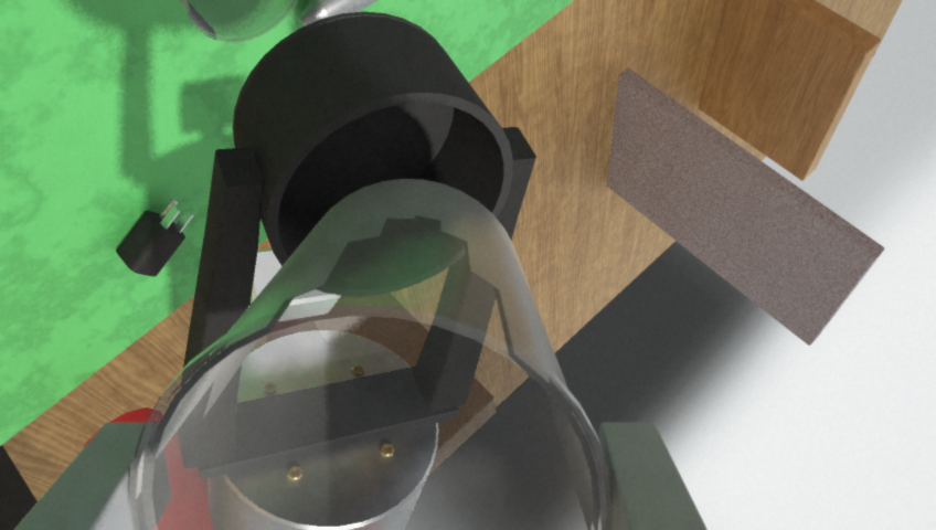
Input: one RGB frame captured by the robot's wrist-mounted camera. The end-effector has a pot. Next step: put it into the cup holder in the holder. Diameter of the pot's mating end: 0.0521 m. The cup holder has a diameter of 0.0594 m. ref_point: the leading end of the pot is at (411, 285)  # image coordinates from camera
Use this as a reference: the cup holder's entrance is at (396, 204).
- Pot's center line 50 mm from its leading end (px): (392, 396)
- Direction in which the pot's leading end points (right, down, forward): [0.00, -0.37, 0.93]
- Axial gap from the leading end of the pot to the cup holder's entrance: 22.1 mm
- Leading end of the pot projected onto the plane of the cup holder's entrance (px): (380, 224)
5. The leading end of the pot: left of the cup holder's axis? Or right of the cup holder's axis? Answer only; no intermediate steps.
Left
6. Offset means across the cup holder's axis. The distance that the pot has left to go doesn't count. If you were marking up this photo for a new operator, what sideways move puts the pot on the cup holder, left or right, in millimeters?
Right, 5.9 mm
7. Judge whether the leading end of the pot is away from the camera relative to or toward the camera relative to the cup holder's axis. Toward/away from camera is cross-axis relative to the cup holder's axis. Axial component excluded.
Away
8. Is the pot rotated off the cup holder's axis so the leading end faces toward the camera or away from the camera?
Away
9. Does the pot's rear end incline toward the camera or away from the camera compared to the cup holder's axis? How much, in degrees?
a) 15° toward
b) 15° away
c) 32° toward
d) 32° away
c
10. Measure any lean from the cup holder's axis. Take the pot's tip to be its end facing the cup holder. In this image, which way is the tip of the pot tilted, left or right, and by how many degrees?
Right, 13 degrees
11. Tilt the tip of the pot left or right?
Left
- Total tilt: 34°
